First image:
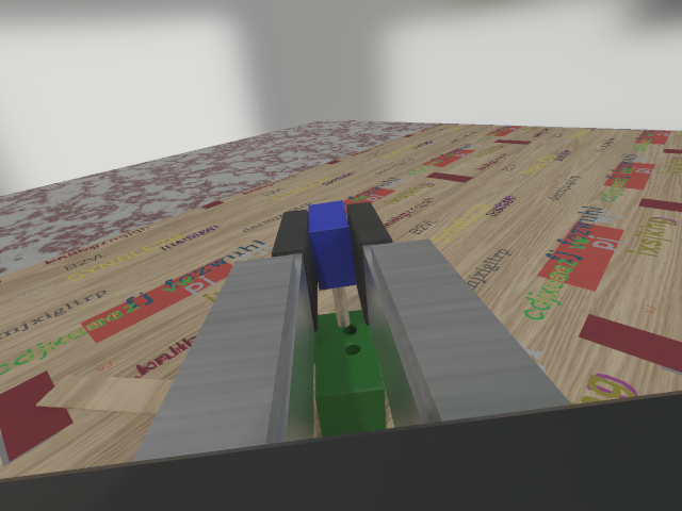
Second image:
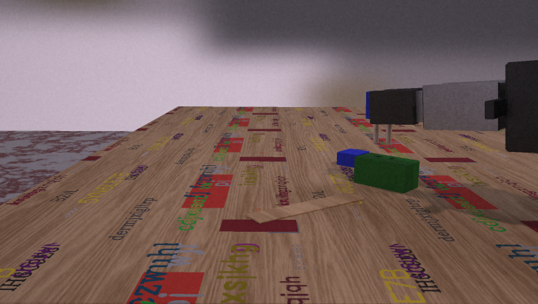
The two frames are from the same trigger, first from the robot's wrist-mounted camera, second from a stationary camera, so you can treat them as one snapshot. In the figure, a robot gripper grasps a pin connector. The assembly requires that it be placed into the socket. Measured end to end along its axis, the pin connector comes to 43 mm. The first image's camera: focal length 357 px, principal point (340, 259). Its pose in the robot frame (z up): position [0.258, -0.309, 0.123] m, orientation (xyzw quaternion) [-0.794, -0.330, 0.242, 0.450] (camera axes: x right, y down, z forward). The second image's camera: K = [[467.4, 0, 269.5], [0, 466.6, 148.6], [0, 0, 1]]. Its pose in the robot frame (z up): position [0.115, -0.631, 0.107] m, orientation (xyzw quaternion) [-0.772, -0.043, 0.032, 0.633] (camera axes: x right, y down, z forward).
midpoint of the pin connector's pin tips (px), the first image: (342, 314)
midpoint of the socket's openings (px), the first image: (351, 338)
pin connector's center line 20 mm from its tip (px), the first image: (336, 272)
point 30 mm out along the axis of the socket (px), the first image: (345, 277)
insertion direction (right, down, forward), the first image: [0.09, 0.87, 0.48]
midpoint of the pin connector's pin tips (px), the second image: (382, 143)
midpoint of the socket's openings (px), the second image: (384, 157)
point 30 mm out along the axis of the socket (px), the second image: (386, 121)
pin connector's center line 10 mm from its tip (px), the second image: (382, 131)
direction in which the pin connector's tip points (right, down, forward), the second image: [0.02, 0.97, 0.22]
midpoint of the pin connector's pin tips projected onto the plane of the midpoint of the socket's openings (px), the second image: (381, 157)
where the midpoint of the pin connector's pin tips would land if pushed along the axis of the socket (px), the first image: (345, 336)
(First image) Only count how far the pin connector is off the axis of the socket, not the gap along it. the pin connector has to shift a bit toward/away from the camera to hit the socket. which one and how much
toward, 1.5 mm
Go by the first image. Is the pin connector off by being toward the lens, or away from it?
Away from the lens, 1.5 mm.
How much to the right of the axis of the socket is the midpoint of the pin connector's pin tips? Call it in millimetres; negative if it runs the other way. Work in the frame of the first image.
-2.4
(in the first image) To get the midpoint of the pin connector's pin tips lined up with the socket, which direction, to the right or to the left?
right
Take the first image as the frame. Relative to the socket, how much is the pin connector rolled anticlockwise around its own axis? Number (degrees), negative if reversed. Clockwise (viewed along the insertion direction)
0
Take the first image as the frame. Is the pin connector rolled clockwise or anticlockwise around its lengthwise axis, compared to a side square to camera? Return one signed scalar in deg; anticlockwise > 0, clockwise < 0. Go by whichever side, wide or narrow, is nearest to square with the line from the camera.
-1
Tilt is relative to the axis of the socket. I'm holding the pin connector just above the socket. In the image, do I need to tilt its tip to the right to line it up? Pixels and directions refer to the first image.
No
